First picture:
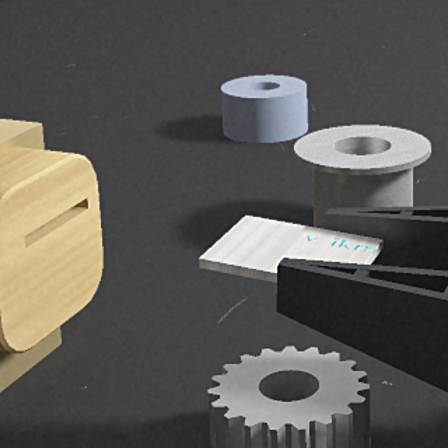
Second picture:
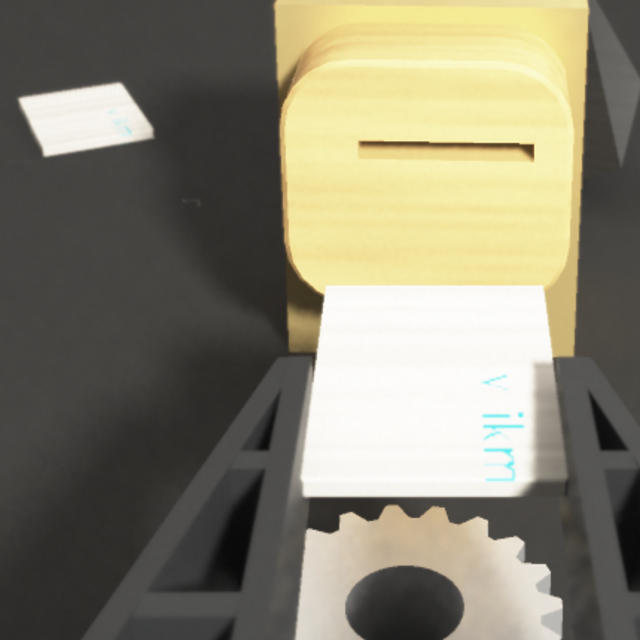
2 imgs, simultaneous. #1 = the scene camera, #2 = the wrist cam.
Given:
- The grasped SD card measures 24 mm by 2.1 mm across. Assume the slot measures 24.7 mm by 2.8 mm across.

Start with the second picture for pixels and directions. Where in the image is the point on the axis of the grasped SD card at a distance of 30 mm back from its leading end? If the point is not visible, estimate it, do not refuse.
(434, 473)
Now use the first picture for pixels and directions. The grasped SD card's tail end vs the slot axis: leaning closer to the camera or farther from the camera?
farther
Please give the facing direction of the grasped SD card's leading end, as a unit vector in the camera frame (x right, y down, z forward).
[-0.94, -0.12, 0.31]
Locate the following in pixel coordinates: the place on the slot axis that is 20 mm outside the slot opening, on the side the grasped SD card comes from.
(134, 232)
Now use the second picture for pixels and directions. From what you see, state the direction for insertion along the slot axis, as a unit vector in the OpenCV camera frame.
[0.04, -0.36, 0.93]
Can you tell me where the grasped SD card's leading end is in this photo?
(434, 292)
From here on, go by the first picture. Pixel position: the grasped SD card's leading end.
(222, 240)
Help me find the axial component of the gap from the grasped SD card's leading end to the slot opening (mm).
41.8 mm
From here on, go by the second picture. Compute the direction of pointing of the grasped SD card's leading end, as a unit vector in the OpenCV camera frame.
[0.00, -0.41, 0.91]
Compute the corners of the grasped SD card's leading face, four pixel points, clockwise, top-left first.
(326, 284), (542, 284), (542, 300), (327, 300)
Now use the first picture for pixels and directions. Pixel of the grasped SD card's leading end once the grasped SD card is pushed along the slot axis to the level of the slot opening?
(57, 216)
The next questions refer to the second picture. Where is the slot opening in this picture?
(445, 151)
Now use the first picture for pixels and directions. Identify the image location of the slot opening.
(57, 221)
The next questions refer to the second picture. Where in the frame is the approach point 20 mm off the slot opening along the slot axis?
(441, 215)
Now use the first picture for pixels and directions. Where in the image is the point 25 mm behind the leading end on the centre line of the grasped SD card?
(333, 260)
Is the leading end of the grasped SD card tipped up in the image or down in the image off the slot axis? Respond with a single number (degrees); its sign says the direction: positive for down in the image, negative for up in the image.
-2.3
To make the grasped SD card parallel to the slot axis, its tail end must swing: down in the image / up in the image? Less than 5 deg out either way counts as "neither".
neither
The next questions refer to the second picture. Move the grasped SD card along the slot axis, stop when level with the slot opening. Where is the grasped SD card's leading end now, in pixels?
(446, 143)
